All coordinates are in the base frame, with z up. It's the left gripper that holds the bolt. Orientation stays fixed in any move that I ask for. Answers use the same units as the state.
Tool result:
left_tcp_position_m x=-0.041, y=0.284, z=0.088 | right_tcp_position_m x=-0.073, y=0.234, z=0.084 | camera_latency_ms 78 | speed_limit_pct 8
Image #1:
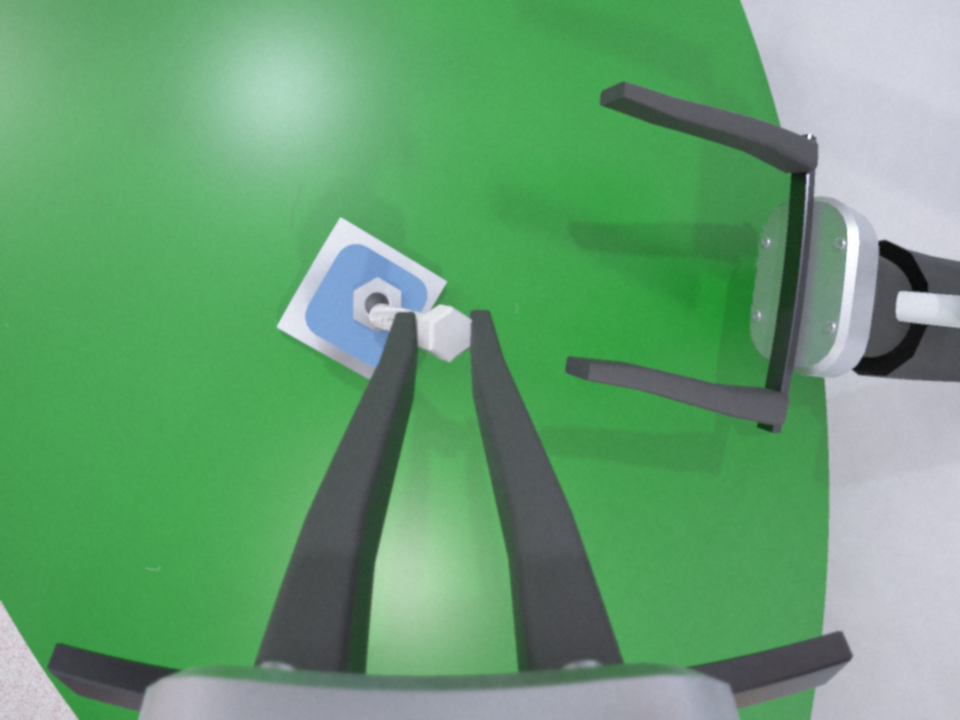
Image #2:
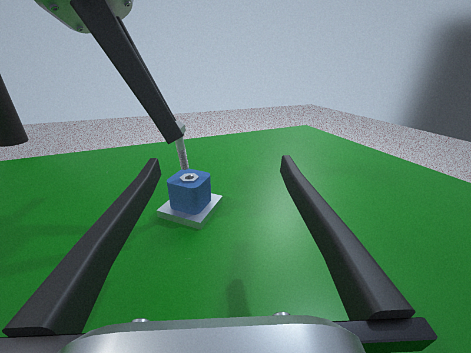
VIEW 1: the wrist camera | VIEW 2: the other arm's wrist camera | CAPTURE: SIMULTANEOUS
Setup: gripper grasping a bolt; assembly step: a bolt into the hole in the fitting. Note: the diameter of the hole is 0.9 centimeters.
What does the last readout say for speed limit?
8%
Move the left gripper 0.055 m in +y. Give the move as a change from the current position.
x=0.000, y=0.055, z=0.000
